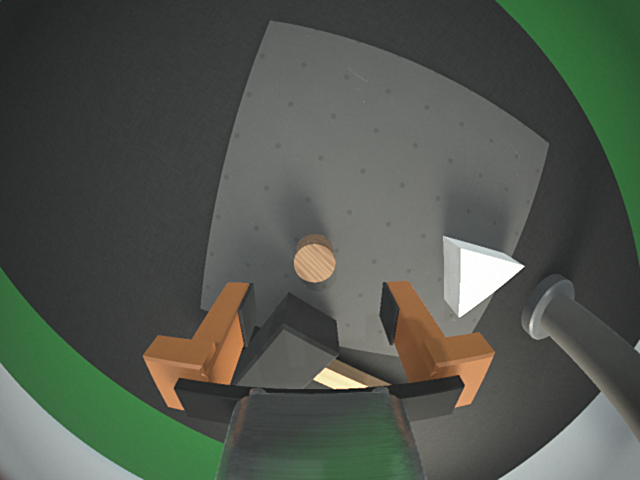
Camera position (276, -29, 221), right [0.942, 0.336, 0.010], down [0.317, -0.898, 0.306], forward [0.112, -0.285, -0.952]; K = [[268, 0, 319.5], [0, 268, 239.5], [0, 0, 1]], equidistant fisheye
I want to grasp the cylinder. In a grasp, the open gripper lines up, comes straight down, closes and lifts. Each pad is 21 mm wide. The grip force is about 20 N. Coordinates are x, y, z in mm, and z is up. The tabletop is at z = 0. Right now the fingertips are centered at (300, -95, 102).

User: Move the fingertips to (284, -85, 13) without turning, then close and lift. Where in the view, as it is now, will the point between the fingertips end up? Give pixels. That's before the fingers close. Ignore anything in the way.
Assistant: (302, 226)

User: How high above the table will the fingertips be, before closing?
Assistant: 13 mm

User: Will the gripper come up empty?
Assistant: Yes.
